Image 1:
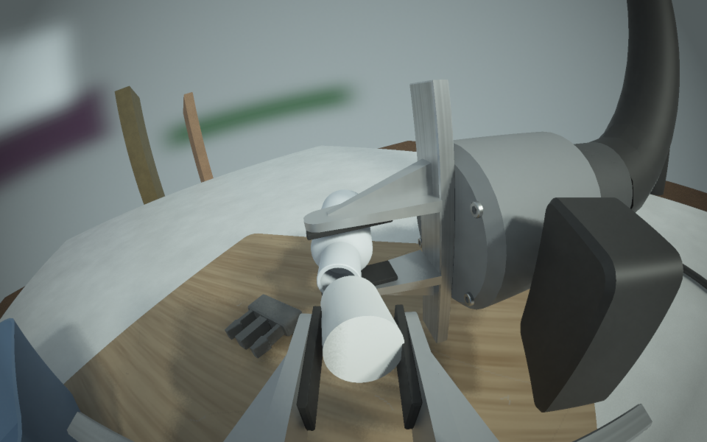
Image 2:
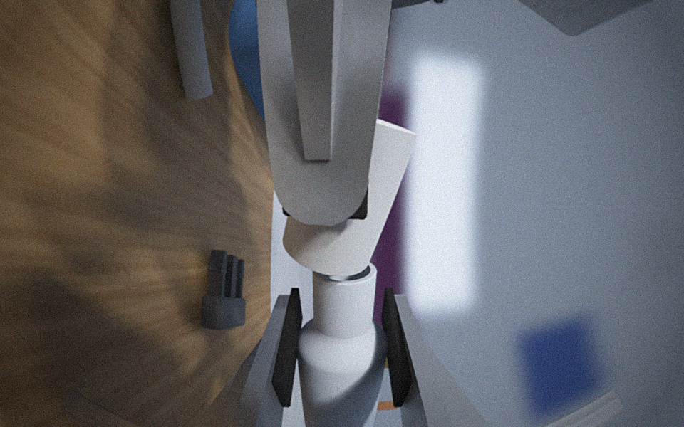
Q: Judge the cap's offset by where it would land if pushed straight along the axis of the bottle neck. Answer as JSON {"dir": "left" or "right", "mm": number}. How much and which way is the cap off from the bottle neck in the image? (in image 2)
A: {"dir": "left", "mm": 4}
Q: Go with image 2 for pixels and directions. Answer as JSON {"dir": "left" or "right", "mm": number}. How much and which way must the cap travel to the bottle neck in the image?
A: {"dir": "right", "mm": 4}
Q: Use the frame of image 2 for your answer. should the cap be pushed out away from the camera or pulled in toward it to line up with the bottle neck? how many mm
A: pushed out away from the camera, 3 mm
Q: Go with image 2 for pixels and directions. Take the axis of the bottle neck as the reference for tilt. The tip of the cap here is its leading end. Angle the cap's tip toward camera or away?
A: toward
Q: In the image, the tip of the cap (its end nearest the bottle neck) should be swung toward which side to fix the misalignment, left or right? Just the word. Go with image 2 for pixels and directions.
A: right
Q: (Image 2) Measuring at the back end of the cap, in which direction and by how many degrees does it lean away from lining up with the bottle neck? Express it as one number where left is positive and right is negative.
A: -15°
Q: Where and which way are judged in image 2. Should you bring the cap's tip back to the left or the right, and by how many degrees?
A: The right, 15°
